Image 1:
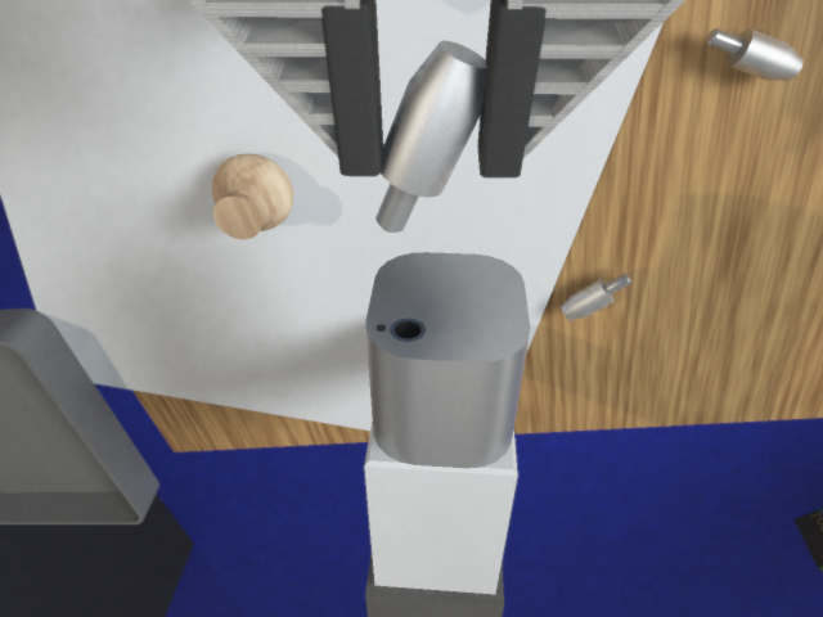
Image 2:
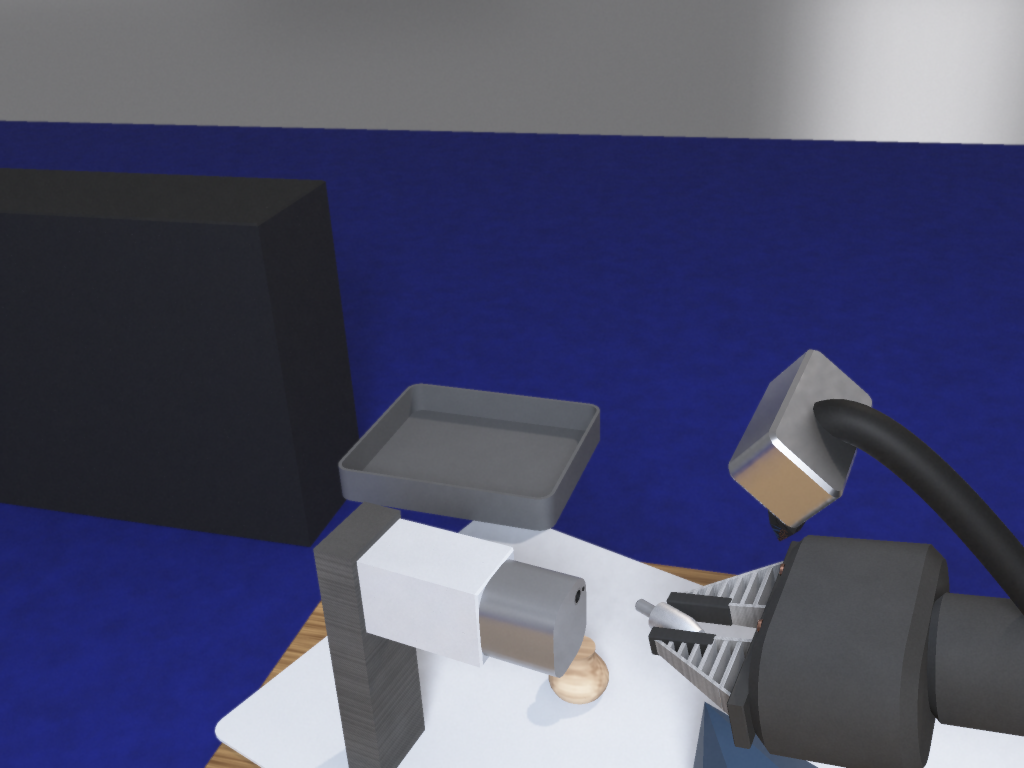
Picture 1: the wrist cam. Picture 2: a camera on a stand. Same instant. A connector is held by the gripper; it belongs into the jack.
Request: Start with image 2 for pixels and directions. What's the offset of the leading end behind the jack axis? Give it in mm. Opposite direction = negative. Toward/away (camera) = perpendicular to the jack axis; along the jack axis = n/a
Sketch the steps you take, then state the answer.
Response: Image 2: leading end at [638, 603], jack at [577, 596]
Image 1: leading end at [388, 225], jack at [407, 330]
Let g be the gap along the axis, d the offset away from image 2's camera, and s the offset downward in image 2
s ≈ -3.5 mm
In image 2 it looks 25.3 mm out along the axis: 0.95 g + 0.31 d = 25.3
In image 1 it looks -3.3 mm across the axis (right is positive): -0.7 d + 0.72 s = -3.3
Solving: g = 26.3 mm, d = 1.1 mm
Answer: +1.1
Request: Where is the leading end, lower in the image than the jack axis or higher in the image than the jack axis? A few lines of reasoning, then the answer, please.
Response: Leading end at [638, 603], jack at [577, 596]
Gap along the axis ≈ 26.2 mm
Pushed straight in, it lands at [580, 588]
Its miss has a component of 8.2 px toward the top of the picture
Scale that way ≈ 2.37 px/mm
Offset = 8.2 / 2.37 = 3.5 mm
Answer: Higher
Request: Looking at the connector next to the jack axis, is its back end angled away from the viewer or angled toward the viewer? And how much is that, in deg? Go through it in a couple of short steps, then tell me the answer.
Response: If it were straight, the connector would be seen about 75° from end-on
It's seen about 58° from end-on
Its back end leans 75 - 58 = 17° toward the viewer, so its leading end points away from the viewer
Answer: Toward, 17°
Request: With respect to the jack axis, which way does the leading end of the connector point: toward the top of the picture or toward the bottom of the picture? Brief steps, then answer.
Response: Leading end at [638, 603]
20 mm back along its center line: [675, 625]
If it were straight, that would be at [684, 616]
The difference has a component of 11.2 px toward the bottom of the picture
At about 2.49 px/mm, that's 11.2 / 2.49 = 4.5 mm
Its back end leans asin(4.5 / 20) = 13° that way, so its leading end points toward the top of the picture
Answer: Up
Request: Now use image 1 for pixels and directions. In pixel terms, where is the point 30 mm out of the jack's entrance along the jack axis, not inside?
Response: [406, 202]
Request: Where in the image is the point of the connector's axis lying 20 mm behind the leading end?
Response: [431, 128]
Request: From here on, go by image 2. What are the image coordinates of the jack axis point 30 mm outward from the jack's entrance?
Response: [644, 614]
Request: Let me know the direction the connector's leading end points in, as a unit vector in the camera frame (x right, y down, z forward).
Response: [-0.67, -0.29, 0.69]
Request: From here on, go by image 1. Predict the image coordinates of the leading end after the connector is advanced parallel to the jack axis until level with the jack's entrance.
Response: [391, 334]
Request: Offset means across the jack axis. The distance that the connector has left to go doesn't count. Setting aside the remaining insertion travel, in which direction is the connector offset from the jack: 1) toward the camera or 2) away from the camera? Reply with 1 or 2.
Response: 1
